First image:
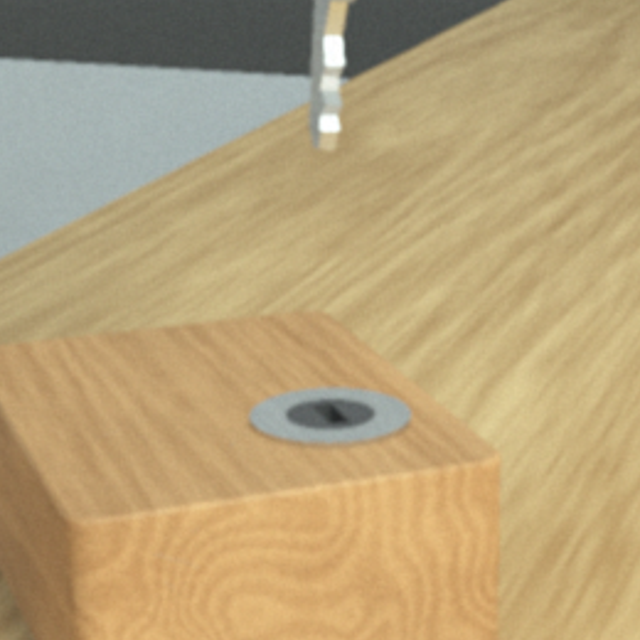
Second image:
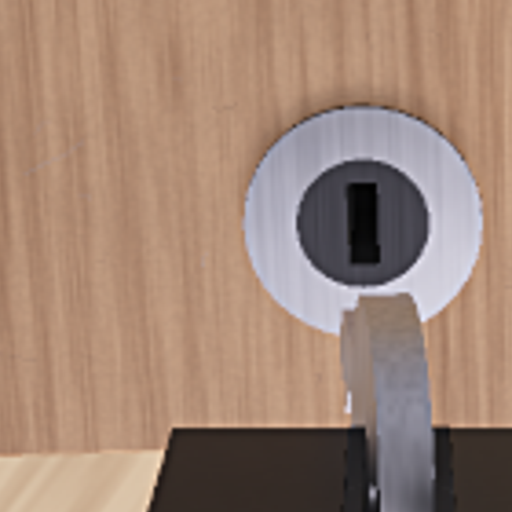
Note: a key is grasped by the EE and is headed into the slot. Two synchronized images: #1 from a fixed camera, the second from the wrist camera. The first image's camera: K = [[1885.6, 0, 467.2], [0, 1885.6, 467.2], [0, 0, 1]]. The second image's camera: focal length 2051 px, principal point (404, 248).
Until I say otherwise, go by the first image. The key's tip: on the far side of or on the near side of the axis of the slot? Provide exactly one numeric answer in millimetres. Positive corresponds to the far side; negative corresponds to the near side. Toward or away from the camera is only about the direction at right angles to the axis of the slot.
0.7
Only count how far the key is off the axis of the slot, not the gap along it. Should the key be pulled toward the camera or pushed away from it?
pulled
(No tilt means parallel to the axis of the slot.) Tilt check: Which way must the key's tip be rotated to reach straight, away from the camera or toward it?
The tip must be rotated 5° away from the camera.
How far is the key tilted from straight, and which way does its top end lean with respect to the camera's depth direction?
5 degrees, top end away from the camera
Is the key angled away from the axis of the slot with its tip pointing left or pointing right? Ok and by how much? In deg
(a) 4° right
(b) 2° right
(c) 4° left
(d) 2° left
c
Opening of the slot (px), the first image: (330, 414)
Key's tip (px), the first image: (324, 148)
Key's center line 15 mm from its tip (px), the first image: (329, 46)
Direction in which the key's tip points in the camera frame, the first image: [-0.07, 0.96, 0.28]
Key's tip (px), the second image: (355, 345)
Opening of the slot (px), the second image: (363, 224)
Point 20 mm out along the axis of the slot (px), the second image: (359, 279)
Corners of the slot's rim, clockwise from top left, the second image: (345, 183), (377, 182), (380, 263), (349, 264)
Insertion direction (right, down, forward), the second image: [0.00, -0.28, 0.96]
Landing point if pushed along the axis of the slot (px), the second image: (363, 217)
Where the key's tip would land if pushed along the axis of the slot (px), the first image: (329, 412)
